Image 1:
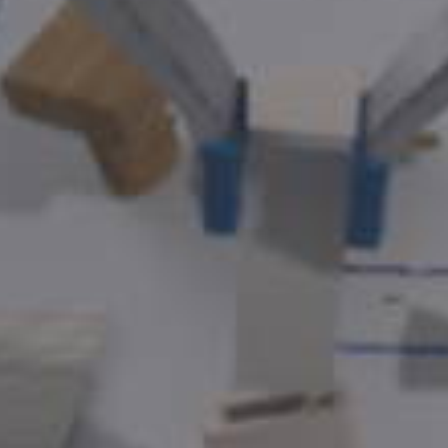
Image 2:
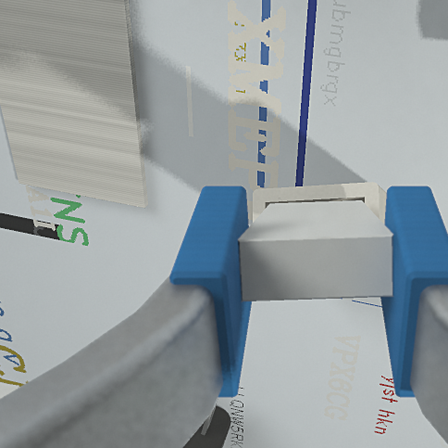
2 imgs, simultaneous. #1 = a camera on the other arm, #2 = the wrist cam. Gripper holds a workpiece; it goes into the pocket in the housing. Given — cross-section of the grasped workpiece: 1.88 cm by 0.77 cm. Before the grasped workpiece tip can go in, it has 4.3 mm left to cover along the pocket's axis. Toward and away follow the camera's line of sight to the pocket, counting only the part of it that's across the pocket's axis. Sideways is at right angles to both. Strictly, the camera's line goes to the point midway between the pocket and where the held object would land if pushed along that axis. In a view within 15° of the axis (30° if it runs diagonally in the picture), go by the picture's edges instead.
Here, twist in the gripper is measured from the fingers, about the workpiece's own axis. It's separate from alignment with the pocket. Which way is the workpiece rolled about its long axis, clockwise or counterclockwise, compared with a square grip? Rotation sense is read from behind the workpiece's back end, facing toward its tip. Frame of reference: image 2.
Counterclockwise
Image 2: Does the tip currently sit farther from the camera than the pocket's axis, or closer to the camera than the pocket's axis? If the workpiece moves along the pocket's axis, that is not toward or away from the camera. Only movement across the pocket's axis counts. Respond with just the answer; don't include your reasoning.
Closer
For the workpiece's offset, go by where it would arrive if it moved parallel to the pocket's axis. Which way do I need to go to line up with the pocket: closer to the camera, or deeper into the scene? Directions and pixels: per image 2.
Deeper into the scene.
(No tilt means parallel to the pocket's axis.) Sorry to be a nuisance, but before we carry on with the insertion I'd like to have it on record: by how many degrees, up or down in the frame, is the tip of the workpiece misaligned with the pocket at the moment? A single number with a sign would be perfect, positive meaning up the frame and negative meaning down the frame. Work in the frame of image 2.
+6.5°
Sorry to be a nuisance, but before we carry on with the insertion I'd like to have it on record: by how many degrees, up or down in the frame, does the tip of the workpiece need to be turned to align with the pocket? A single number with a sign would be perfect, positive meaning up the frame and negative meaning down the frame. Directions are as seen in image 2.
-6.5°
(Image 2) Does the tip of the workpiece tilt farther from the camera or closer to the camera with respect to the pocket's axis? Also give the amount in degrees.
19.8° farther
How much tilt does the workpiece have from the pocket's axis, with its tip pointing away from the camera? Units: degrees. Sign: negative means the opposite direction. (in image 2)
19.8
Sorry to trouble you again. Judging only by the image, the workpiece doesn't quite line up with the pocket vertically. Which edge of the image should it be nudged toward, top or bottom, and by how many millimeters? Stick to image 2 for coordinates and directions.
Bottom, 1.1 mm
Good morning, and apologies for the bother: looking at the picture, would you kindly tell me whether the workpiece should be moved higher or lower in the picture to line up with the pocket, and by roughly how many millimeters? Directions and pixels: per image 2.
Lower, by 1.1 mm
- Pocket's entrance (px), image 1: (278, 406)
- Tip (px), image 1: (283, 382)
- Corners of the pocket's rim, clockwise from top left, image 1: (224, 407), (335, 386), (334, 405), (218, 426)
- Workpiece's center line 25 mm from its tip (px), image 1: (291, 267)
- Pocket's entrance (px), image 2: (313, 225)
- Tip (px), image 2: (316, 220)
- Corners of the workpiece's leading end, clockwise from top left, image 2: (270, 203), (361, 200), (362, 237), (271, 240)
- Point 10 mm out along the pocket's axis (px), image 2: (299, 220)
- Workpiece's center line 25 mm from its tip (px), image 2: (316, 238)
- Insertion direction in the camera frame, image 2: [0.28, 0.06, 0.96]
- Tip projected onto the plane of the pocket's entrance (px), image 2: (322, 222)
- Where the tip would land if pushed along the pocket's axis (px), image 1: (288, 403)
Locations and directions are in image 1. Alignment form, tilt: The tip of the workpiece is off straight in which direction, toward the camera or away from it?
The tip is off straight by 15.7° away from the camera.
